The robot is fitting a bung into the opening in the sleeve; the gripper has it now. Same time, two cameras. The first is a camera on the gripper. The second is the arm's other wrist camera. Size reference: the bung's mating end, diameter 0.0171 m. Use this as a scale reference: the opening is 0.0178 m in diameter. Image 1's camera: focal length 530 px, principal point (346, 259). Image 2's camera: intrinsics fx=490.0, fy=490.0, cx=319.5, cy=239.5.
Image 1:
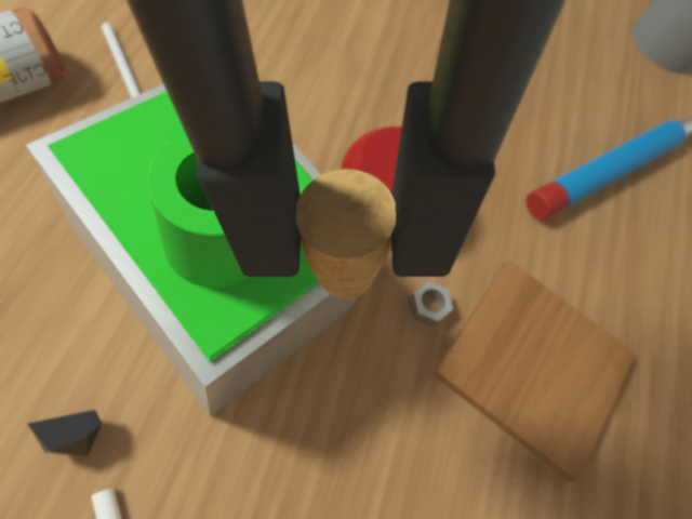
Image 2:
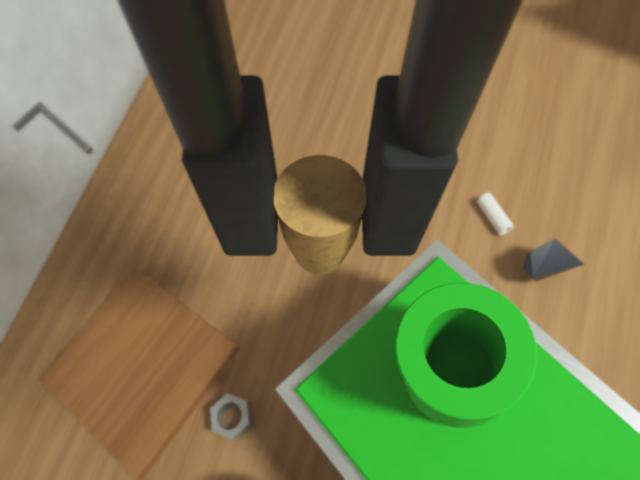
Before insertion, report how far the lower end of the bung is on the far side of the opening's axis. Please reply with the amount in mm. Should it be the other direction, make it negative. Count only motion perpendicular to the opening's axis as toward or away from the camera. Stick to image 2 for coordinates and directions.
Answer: 29.6

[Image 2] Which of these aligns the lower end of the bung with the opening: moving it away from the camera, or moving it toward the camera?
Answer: toward

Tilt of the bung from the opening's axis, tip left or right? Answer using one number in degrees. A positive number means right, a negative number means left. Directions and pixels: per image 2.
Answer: -12

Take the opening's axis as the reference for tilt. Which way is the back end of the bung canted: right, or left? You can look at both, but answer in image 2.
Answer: It's canted right.
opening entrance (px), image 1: (213, 178)
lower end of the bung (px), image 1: (346, 271)
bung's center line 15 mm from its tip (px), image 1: (346, 242)
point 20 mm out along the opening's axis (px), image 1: (211, 127)
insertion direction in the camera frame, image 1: [-0.21, 0.40, 0.89]
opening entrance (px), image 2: (464, 346)
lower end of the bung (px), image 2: (319, 249)
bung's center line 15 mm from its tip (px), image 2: (319, 222)
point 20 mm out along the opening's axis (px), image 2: (470, 325)
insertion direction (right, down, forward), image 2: [0.21, 0.40, 0.89]
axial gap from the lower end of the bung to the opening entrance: 5.5 mm
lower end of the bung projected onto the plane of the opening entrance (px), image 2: (324, 257)
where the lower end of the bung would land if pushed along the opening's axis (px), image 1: (341, 280)
